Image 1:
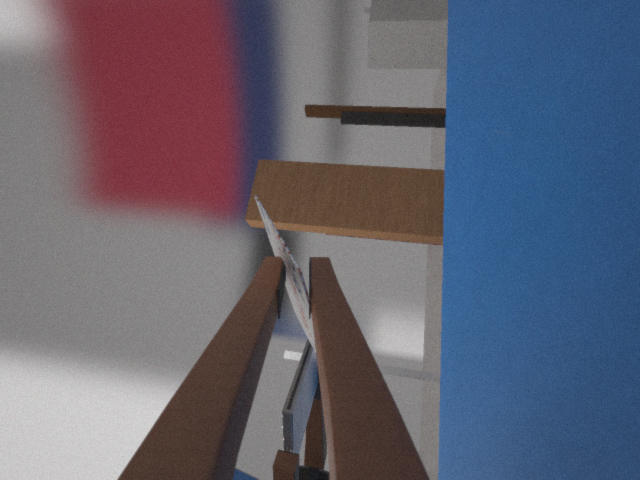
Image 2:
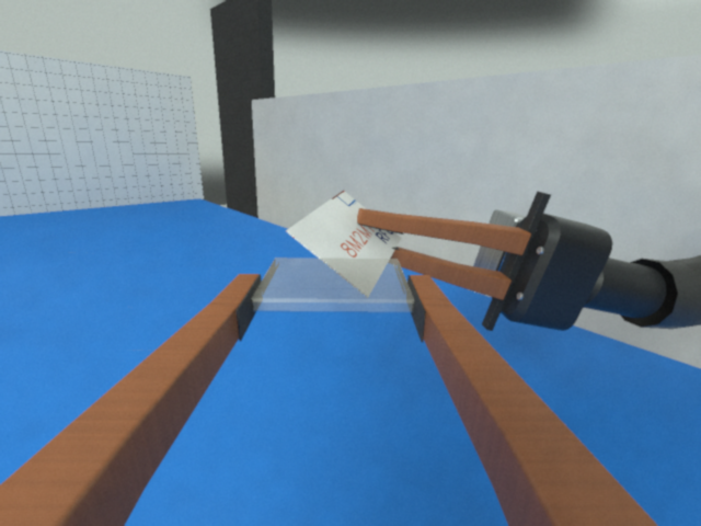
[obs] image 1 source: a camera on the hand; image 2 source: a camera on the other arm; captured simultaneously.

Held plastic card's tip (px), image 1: [312, 345]
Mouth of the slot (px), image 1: [302, 366]
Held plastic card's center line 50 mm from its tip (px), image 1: [293, 288]
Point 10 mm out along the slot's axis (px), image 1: [302, 352]
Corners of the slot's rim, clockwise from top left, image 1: [312, 334], [314, 334], [290, 408], [286, 408]
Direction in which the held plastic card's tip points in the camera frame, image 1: [0.16, 0.74, 0.66]
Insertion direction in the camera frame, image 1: [-0.02, 0.91, 0.41]
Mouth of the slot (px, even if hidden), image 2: [336, 263]
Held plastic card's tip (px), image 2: [326, 264]
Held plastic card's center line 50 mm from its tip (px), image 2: [356, 231]
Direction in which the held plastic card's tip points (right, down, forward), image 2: [-0.32, 0.41, -0.85]
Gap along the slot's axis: 10.8 mm
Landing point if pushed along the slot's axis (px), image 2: [325, 272]
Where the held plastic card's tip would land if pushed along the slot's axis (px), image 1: [312, 360]
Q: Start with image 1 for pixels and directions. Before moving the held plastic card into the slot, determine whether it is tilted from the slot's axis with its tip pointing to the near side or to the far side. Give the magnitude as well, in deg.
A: Far side, 17°
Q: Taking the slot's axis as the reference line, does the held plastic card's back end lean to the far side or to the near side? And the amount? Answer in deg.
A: Near side, 17°
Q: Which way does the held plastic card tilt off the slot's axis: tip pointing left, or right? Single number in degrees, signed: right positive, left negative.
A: 11
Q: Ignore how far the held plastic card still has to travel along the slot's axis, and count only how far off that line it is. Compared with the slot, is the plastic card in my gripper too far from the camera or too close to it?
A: It's too far from the camera.
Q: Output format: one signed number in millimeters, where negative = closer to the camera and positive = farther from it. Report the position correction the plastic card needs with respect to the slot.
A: -4.1
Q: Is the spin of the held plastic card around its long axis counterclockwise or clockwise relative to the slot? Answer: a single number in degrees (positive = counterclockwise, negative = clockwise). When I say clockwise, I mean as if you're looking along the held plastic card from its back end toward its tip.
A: 35
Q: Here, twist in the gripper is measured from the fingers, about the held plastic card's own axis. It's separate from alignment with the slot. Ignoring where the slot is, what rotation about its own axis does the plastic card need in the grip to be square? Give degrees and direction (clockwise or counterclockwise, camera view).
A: 24° clockwise
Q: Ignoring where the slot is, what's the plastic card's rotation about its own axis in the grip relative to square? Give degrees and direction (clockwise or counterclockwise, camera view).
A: 24° counterclockwise
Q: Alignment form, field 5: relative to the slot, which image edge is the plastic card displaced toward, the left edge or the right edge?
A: Right edge
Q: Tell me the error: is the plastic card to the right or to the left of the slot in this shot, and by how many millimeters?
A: To the right, 5.5 millimeters
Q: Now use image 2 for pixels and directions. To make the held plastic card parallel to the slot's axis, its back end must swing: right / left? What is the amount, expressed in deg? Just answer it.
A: Left, 18°
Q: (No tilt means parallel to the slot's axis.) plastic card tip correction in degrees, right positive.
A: 18
